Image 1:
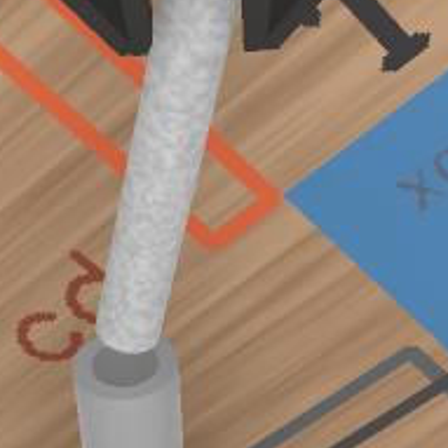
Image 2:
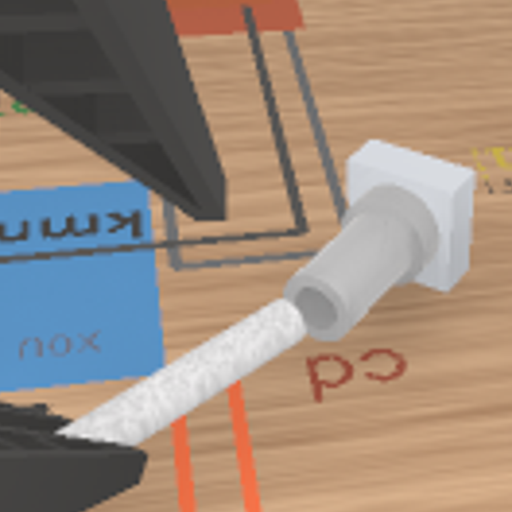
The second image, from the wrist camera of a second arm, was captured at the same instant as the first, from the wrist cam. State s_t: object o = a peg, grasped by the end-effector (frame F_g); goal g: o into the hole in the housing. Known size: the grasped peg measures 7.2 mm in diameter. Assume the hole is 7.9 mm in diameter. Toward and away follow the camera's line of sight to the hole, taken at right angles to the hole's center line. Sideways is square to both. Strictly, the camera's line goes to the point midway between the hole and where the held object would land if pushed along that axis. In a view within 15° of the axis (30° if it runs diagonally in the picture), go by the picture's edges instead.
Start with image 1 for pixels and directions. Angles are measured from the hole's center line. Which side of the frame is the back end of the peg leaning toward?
Right

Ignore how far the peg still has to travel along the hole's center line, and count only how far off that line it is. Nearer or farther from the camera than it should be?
nearer

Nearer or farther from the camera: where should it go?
farther
